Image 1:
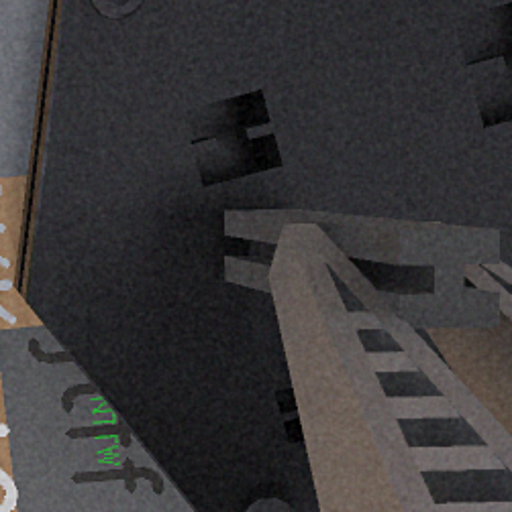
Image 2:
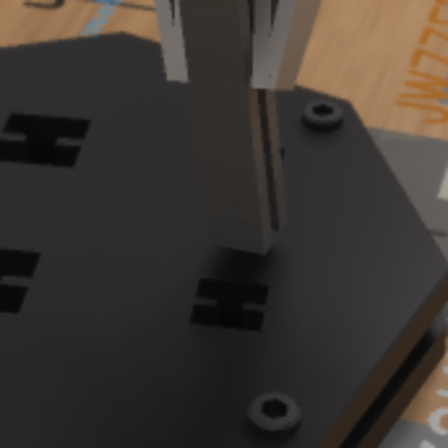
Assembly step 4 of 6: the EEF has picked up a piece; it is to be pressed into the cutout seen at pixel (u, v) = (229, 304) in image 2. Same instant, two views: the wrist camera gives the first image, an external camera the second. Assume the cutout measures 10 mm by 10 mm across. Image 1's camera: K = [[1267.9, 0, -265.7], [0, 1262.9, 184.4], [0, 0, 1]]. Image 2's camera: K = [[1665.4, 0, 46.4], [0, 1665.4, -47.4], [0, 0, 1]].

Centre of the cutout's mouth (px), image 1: (232, 138)
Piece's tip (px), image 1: (260, 244)
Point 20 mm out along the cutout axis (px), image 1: (281, 140)
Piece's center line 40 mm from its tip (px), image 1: (426, 275)
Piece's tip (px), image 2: (248, 231)
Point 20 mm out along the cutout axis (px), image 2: (229, 187)
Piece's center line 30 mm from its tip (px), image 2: (228, 55)
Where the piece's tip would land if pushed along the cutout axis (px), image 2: (248, 246)
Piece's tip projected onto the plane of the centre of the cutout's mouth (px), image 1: (254, 242)

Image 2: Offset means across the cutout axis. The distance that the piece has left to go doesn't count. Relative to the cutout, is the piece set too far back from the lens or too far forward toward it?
Too far back from the lens, 13.2 mm.

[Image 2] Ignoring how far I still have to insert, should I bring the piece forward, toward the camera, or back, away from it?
I should bring it forward.

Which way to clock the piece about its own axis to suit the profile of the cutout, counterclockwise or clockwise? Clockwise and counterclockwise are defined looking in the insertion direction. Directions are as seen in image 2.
Counterclockwise

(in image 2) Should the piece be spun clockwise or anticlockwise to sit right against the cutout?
anticlockwise

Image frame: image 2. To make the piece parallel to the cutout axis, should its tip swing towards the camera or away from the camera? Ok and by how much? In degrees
Away, 1 deg

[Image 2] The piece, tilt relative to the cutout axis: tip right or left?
Right

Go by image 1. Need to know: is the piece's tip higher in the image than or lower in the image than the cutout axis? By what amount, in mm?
Lower, 12.4 mm

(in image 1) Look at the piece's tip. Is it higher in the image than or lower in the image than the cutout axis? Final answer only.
Lower

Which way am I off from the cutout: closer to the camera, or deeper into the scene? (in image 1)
Deeper into the scene.

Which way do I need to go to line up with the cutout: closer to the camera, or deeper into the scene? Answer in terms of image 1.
Closer to the camera.

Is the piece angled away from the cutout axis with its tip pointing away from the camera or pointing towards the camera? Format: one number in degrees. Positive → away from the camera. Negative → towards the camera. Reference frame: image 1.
-5

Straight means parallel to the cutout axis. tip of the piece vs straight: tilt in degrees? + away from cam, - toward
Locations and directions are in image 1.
-5°
